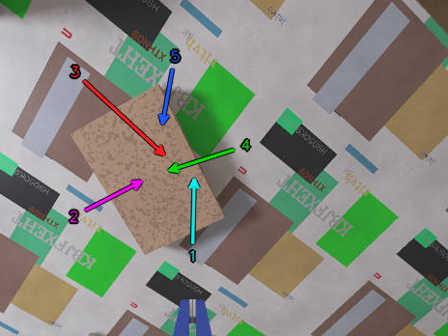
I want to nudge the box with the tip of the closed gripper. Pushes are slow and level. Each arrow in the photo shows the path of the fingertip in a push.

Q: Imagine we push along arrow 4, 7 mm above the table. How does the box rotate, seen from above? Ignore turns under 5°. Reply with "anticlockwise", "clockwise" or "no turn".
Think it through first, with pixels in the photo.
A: The push goes from (233, 149) to (169, 170).
In the photo, it goes mostly left.
The center of mass is at (152, 174).
The push's line passes through the center of mass.
Pushing left, through the center of mass, slides it with almost no turn.
Answer: no turn
